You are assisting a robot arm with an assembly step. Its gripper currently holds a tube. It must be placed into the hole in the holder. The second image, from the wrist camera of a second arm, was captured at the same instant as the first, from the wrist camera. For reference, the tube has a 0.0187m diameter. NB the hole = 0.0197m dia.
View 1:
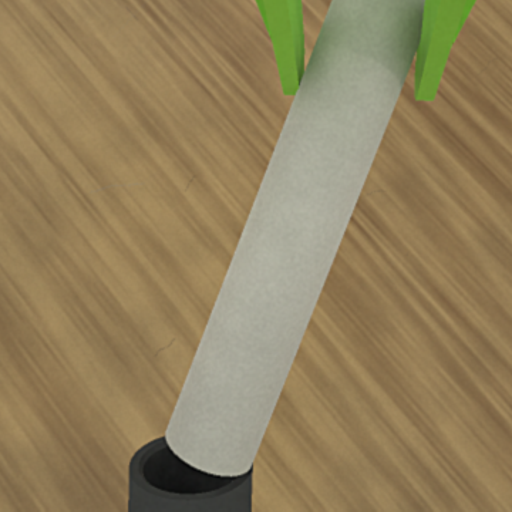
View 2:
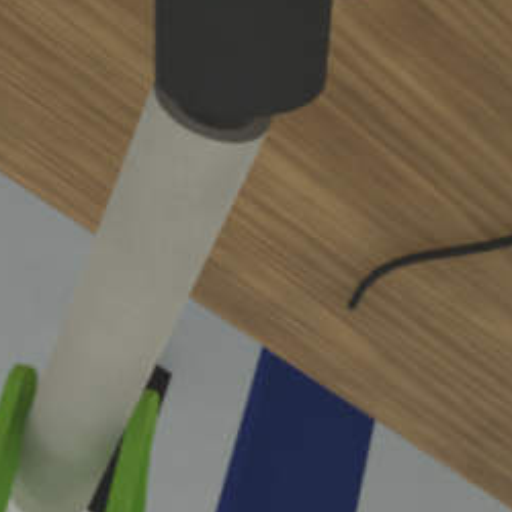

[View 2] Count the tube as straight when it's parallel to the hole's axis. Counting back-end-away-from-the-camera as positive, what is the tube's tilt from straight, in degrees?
7.2 degrees
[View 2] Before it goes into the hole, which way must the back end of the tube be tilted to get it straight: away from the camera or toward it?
The back end must be tilted 7.2° toward the camera.
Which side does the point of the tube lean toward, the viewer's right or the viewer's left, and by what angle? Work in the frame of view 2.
The viewer's right, 17.7°
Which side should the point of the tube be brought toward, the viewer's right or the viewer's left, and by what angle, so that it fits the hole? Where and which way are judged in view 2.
The viewer's left, 17.7°
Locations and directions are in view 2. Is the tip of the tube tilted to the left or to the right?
The tip is tilted to the right.
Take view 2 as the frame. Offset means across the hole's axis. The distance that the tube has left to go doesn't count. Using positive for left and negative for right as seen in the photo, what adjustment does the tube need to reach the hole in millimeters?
-3.9 mm
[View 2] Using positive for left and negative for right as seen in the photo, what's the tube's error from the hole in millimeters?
+3.9 mm
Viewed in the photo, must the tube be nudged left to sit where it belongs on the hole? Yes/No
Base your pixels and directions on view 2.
No
